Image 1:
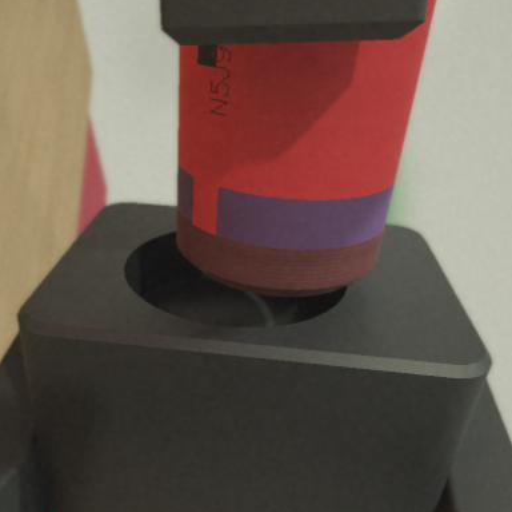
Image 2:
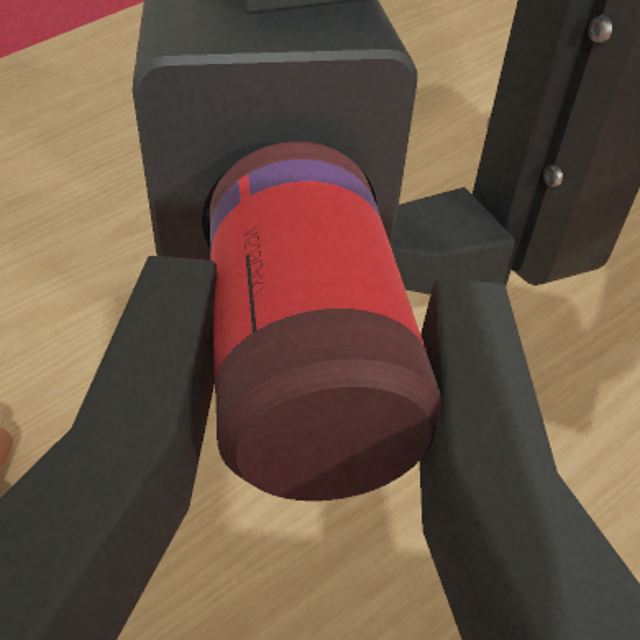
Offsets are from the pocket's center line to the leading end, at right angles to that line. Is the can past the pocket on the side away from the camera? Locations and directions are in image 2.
No

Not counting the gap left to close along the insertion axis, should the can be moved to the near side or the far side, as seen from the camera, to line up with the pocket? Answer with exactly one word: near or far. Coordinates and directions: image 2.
far

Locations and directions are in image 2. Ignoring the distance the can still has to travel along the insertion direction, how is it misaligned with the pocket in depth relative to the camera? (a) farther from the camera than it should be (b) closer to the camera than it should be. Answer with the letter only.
b
